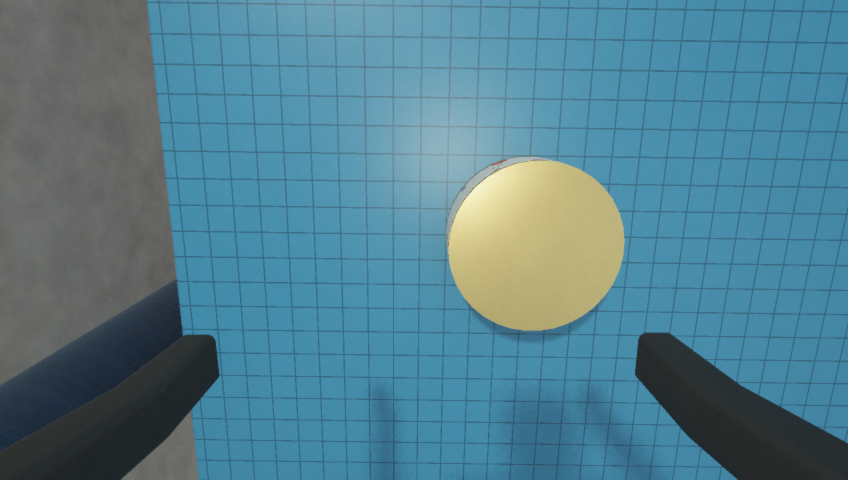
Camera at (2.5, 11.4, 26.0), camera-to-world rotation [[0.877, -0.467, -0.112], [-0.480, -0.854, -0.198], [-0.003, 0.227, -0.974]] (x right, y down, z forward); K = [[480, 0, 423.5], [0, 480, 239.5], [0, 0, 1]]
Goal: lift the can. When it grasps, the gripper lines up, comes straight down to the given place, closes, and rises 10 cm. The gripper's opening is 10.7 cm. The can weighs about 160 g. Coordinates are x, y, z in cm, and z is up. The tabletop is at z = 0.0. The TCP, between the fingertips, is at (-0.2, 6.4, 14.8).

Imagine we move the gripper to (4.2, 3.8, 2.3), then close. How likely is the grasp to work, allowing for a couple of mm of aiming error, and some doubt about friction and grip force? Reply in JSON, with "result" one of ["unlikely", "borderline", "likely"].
{"result": "likely"}

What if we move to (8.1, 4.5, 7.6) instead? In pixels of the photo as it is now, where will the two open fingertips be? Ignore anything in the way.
(497, 217) and (773, 215)

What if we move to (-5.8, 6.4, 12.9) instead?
(92, 409) and (440, 408)

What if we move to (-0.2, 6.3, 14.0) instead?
(232, 348) and (625, 346)

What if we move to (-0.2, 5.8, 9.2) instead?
(290, 300) and (577, 298)
